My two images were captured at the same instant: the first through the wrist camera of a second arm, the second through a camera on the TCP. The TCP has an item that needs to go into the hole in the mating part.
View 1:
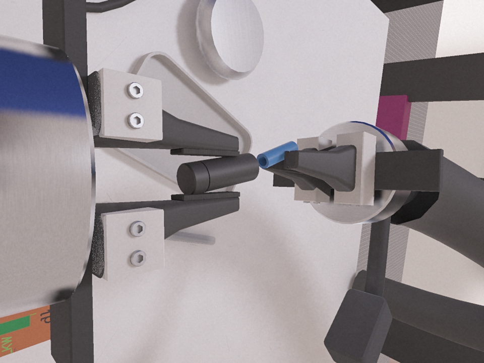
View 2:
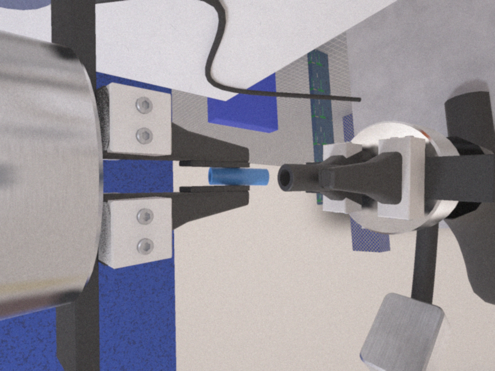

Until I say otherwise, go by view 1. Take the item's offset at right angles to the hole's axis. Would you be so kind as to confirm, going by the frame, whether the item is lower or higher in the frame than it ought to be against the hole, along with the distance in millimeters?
Higher, 1.4 mm
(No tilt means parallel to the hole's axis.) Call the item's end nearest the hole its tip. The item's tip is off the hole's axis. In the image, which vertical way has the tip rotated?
Down
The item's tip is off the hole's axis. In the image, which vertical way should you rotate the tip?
Up
